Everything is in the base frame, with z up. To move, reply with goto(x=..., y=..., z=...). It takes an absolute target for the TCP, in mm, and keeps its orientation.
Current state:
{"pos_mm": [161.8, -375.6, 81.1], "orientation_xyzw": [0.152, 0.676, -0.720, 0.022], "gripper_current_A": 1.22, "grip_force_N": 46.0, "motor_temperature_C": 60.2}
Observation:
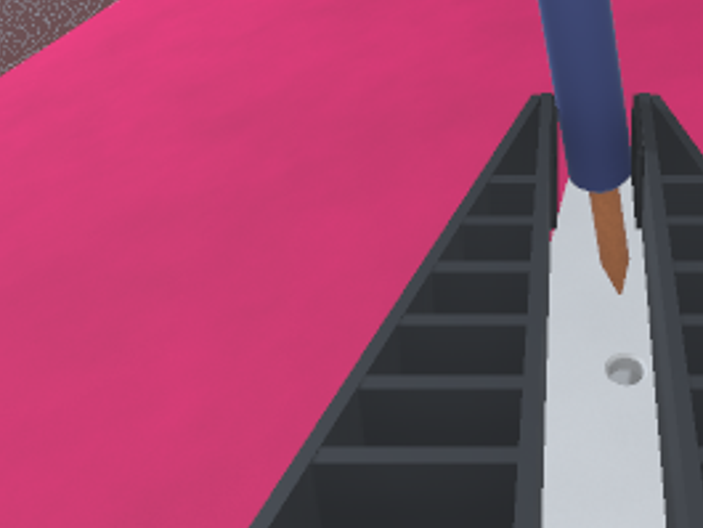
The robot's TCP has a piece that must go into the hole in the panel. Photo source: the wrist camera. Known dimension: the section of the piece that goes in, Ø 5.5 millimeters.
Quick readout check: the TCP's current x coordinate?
161.8 mm
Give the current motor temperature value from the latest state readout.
60.2 C
